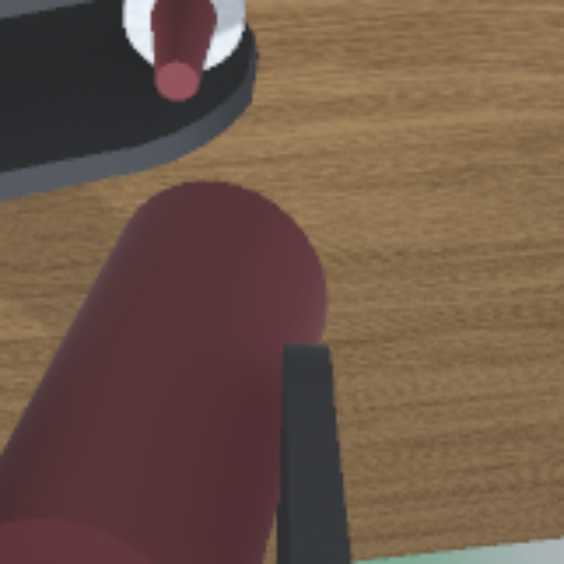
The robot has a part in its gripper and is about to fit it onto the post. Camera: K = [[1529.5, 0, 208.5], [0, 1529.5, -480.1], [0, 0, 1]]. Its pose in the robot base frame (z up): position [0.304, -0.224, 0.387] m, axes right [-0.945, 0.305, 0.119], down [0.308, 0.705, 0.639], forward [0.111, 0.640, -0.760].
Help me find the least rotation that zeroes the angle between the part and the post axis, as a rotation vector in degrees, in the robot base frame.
[-12, -6, -3]
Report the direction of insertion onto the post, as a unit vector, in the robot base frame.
[0.00, 0.48, -0.88]
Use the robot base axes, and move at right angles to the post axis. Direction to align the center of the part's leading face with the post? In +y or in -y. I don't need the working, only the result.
-y
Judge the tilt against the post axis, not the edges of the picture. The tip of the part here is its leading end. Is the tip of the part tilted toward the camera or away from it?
away
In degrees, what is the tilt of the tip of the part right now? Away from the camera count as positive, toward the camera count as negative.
+8.4°
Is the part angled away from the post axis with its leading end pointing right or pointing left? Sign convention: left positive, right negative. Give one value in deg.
-11.3
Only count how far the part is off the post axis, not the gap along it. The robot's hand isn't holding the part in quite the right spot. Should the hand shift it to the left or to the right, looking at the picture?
It should shift it to the left.
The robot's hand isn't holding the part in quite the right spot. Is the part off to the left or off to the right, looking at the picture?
It's off to the right.
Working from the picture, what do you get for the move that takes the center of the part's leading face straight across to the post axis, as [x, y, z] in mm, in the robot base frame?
[3.3, -2.5, -1.4]
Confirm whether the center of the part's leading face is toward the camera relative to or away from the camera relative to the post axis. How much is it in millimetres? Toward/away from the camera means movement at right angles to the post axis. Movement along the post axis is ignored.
away, 1.3 mm
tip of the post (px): (177, 81)
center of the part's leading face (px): (219, 285)
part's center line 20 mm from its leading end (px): (137, 492)
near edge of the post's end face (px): (178, 62)
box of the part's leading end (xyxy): [114, 178, 327, 392]
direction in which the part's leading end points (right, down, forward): [0.23, -0.06, 0.97]
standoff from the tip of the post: 20.5 mm
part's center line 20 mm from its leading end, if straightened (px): (206, 553)
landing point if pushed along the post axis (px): (228, 100)
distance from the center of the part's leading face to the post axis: 4.3 mm
